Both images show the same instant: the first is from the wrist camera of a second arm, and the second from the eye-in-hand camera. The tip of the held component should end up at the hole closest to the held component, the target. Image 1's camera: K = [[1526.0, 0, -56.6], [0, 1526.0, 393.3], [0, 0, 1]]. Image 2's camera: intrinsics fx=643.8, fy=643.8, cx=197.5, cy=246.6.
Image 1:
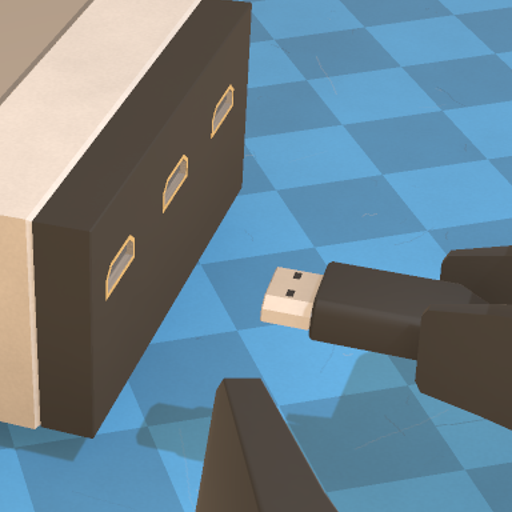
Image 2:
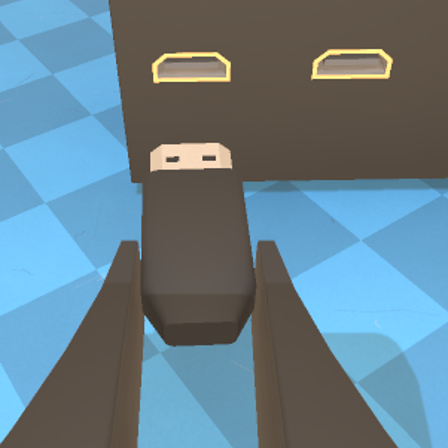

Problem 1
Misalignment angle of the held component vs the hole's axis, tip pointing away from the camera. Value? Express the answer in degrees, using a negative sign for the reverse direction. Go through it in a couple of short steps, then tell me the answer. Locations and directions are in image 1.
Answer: Tip at (269, 290)
20 mm back along its center line: (380, 311)
If it were straight, that would be at (379, 310)
The difference has a component of 0.8 px away from the camera
At about 0.71 px/mm, that's 0.8 / 0.71 = 1.1 mm
Its back end leans asin(1.1 / 20) = 3° that way, so its tip points towards the camera
Answer: -3

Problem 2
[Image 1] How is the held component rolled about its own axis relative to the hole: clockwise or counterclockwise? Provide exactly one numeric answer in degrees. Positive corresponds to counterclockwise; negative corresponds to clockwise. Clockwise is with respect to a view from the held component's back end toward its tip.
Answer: -1

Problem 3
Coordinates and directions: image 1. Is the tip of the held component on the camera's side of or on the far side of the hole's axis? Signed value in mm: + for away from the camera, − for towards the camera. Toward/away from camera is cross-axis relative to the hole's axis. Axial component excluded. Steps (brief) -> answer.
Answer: Image 1: tip at (269, 290), hole at (120, 263)
Image 2: tip at (190, 152), hole at (191, 67)
Let g be the gap along the axis, d the offset away from image 1's camera, and s the offset downward in image 1
s ≈ -0.1 mm
In image 1 it looks 27.6 mm out along the axis: 0.96 g + 0.28 d = 27.6
In image 2 it looks 0.0 mm across the axis (right is positive): 0.85 d - 0.53 s = 0.0
Solving: g = 28.8 mm, d = -0.1 mm
Answer: -0.1
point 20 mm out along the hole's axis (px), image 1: (222, 282)
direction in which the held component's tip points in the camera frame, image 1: [-0.93, -0.21, 0.32]
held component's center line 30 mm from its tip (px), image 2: (198, 286)
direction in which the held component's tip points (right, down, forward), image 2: [-0.05, -0.74, 0.67]
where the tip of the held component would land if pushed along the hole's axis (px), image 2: (191, 67)
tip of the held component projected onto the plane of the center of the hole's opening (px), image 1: (120, 263)

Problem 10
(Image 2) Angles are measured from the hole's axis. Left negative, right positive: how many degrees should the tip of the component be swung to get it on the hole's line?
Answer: 3°

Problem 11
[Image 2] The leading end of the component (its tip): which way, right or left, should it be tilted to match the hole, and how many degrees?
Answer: Right, 3°
